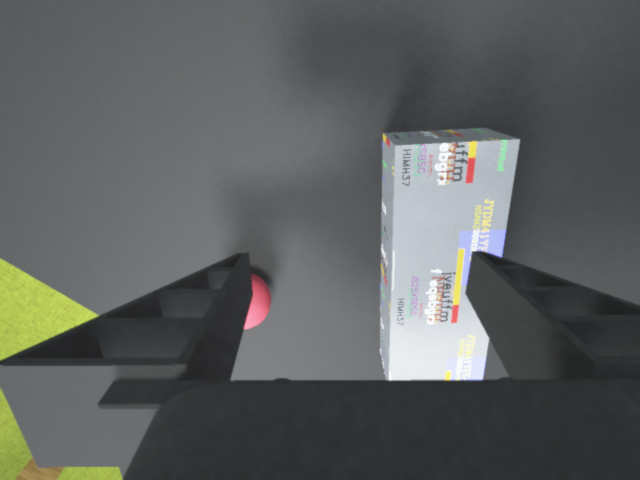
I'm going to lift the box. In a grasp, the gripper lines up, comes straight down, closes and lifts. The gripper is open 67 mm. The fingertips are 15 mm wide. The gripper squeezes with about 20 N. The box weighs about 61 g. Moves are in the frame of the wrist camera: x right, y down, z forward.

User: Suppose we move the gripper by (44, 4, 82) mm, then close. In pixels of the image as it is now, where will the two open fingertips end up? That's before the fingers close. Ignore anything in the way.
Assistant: (363, 267) and (491, 266)

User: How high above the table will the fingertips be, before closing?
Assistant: 17 mm

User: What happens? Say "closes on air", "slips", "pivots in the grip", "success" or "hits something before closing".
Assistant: success

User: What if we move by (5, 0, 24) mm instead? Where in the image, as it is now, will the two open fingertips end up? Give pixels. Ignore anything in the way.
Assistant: (275, 268) and (455, 267)

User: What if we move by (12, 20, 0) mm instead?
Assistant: (290, 339) and (508, 338)

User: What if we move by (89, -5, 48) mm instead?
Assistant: (475, 254) and (630, 252)
